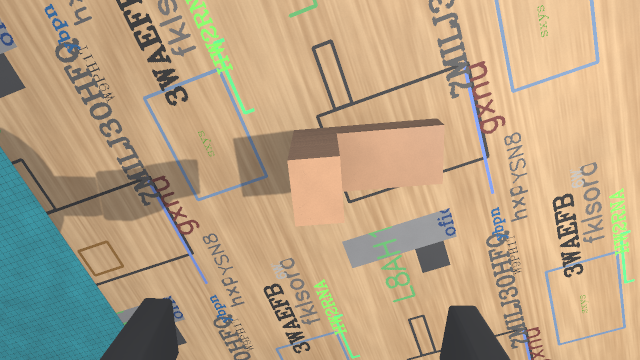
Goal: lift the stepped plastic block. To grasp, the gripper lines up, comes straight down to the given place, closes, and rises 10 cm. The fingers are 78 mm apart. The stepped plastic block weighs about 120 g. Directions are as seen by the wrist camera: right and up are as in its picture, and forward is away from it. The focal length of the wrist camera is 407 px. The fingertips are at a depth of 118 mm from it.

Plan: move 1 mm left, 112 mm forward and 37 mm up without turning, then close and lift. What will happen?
The fingers miss it, and close on air.

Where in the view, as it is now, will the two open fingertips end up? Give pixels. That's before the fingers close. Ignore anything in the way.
(243, 189) and (381, 193)

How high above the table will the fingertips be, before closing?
67 mm

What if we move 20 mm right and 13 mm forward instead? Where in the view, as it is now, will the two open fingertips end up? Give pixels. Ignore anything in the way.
(251, 312) and (491, 318)

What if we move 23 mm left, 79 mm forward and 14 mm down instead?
(185, 297) and (346, 301)
